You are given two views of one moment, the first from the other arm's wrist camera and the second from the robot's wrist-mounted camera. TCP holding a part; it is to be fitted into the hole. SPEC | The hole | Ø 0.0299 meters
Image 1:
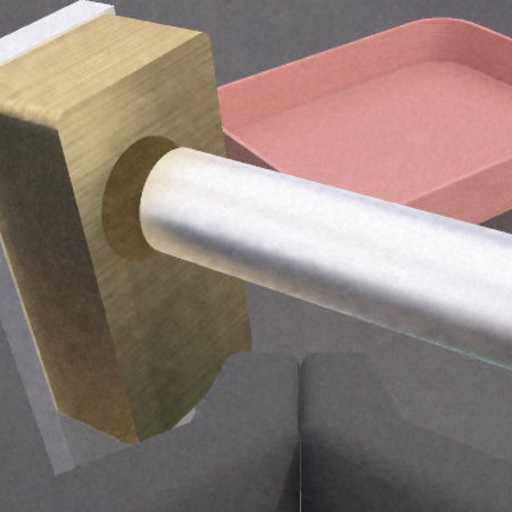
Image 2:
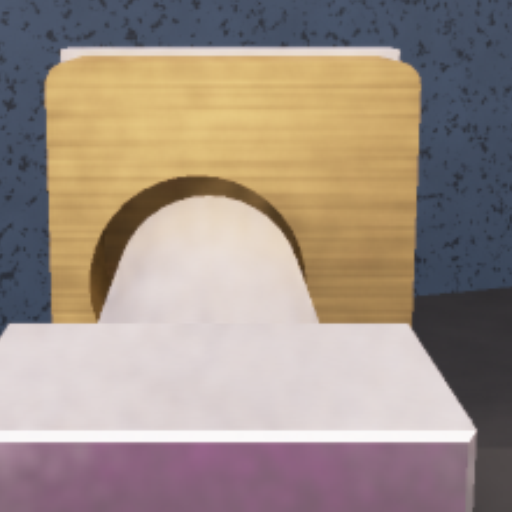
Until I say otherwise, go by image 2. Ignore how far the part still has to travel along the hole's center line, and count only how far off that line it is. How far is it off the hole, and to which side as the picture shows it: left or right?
1.5 mm to the right
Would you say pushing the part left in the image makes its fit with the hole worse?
No
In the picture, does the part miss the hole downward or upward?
It misses upward in the picture.
